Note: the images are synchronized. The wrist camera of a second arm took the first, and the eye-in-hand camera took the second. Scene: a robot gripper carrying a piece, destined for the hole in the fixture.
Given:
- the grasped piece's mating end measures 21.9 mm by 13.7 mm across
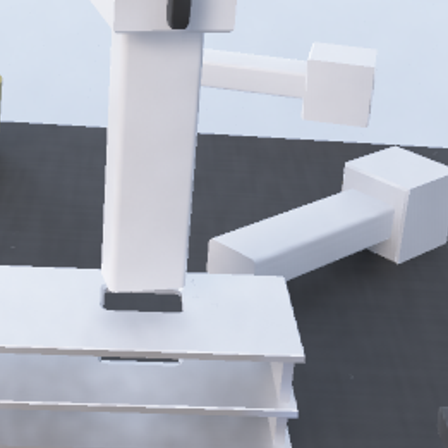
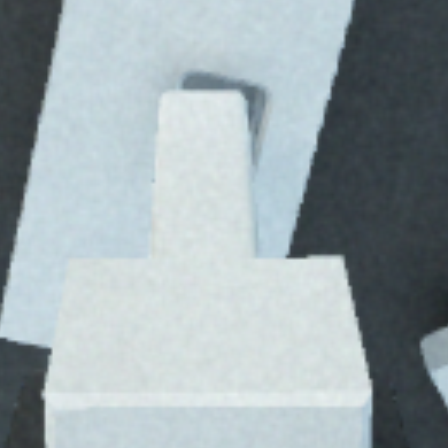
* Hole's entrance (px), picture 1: (143, 297)
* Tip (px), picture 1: (143, 278)
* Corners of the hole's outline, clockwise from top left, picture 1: (104, 284), (181, 287), (183, 311), (103, 308)
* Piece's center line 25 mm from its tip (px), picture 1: (148, 197)
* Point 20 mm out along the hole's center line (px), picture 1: (147, 234)
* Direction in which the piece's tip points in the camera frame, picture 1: [-0.07, 0.91, 0.42]
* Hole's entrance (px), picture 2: (212, 145)
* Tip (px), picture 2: (202, 155)
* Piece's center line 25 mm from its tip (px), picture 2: (203, 213)
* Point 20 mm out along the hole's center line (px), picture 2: (213, 189)
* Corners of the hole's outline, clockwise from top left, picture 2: (184, 73), (270, 91), (239, 216), (155, 198)
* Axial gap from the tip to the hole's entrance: 7 mm
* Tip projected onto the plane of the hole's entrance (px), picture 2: (202, 141)
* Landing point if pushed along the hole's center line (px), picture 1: (141, 300)
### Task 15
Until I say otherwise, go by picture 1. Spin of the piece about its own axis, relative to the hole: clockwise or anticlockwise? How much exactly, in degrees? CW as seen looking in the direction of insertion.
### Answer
13° anticlockwise
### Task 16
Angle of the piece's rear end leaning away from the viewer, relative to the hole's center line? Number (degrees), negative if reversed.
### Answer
0
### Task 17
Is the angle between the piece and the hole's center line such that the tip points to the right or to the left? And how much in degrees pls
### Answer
0°
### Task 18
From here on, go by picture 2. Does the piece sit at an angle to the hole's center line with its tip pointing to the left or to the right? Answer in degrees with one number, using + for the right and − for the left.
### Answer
0
